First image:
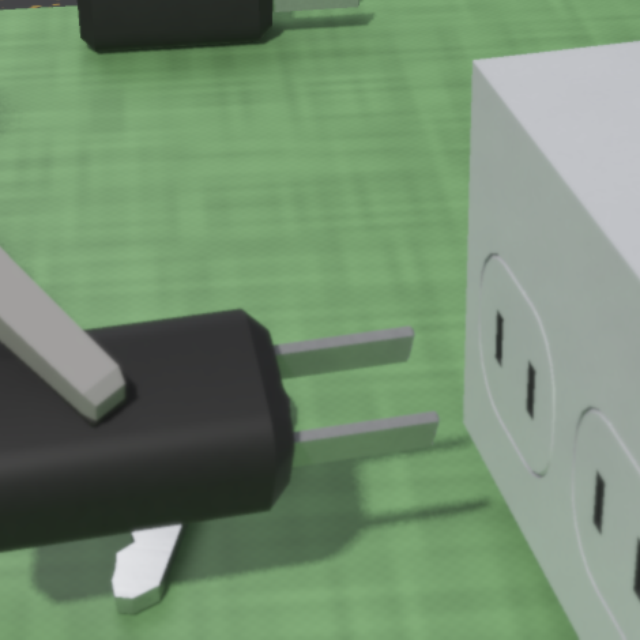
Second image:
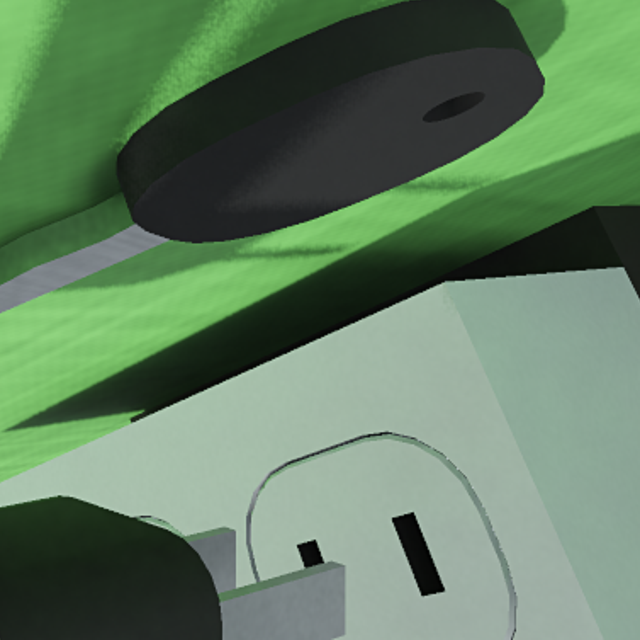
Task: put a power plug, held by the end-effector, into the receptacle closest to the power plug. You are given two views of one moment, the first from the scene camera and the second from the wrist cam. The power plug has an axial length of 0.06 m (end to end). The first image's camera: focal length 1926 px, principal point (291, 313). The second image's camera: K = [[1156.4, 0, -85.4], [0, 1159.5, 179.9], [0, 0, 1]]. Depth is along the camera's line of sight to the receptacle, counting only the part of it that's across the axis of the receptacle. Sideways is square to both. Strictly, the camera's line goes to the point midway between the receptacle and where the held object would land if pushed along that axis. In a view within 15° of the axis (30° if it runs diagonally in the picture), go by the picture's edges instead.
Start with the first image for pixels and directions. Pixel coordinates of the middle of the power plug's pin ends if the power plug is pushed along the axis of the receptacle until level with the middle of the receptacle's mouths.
(514, 372)
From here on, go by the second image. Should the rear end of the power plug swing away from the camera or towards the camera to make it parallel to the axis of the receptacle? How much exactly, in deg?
0 degrees
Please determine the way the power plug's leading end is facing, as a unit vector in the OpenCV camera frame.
[0.83, 0.00, 0.55]
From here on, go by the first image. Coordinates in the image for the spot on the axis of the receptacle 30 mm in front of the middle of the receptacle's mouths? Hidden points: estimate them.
(285, 397)
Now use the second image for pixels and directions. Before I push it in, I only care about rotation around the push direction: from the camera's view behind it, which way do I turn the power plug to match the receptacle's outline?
Counterclockwise
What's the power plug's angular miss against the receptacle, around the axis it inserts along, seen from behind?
26 degrees clockwise
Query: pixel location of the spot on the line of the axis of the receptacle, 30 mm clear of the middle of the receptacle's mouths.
(154, 630)
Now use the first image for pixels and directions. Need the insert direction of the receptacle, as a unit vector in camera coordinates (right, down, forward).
[0.98, -0.13, 0.17]
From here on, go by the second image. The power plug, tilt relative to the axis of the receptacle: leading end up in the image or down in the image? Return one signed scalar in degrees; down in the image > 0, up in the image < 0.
0
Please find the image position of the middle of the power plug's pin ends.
(284, 577)
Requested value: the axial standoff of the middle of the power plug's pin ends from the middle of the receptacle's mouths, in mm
12
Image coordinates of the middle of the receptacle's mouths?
(366, 566)
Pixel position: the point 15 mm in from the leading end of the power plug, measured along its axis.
(173, 609)
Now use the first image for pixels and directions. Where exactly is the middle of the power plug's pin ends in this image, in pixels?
(423, 385)
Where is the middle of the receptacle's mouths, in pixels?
(514, 364)
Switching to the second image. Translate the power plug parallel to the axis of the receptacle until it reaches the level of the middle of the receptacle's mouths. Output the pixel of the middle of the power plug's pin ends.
(361, 554)
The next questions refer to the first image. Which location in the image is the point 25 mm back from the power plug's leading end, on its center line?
(229, 413)
